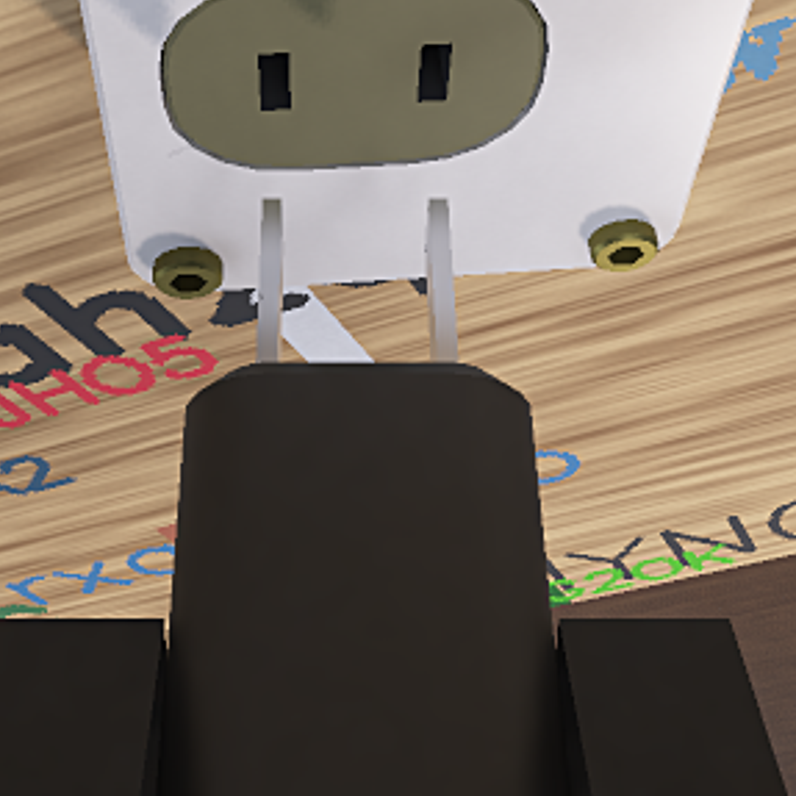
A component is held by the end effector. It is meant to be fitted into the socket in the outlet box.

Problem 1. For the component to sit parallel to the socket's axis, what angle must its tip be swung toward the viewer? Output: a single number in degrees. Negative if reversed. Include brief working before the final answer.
If it were straight, the component would be seen about 57° from end-on
It's seen about 53° from end-on
Its tail end leans 57 - 53 = 4° toward the viewer, so its tip points away from the viewer
Answer: 4
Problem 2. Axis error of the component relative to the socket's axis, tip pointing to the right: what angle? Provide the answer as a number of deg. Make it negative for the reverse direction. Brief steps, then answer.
Tip at (354, 219)
30 mm back along its center line: (359, 592)
If it were straight, that would be at (393, 603)
The difference has a component of 32.2 px to the left
At about 15.37 px/mm, that's 32.2 / 15.37 = 2.1 mm
Its tail end leans asin(2.1 / 30) = 4° that way, so its tip points to the right
Answer: 4
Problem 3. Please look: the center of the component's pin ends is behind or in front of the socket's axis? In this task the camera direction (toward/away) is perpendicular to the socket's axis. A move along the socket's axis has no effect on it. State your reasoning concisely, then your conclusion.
Tip at (354, 219), socket at (354, 77)
Gap along the axis ≈ 9.7 mm
Pushed straight in, it lands at (344, 120)
Its miss has a component of 41.6 px away from the viewer
Scale that way ≈ 7.54 px/mm
Offset = 41.6 / 7.54 = 5.5 mm
Answer: Behind
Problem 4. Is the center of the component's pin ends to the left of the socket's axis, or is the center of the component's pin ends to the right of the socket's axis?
Left
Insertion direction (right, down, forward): [-0.08, -0.77, 0.64]
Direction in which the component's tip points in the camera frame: [0.00, -0.72, 0.69]
